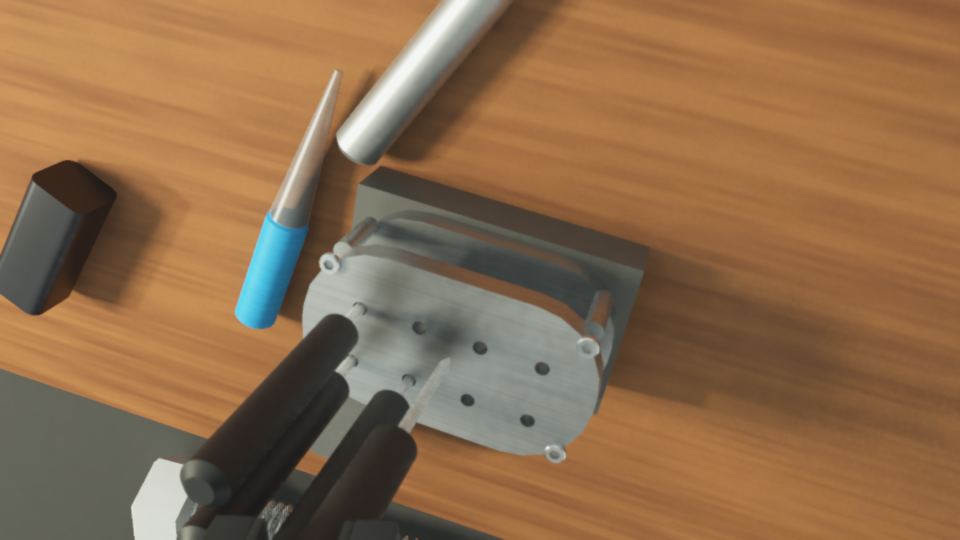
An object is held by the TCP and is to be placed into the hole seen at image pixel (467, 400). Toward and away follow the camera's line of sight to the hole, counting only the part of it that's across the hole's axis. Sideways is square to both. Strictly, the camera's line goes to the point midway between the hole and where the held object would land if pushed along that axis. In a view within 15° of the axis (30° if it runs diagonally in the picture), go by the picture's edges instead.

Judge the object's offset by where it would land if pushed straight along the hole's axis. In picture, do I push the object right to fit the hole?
Yes

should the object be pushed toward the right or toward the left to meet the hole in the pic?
toward the right

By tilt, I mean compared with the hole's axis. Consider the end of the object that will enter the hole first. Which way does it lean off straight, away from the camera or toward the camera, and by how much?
Away from the camera, 2°

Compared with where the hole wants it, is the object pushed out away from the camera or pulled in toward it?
Pulled in

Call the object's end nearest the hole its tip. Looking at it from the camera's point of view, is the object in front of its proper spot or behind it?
front
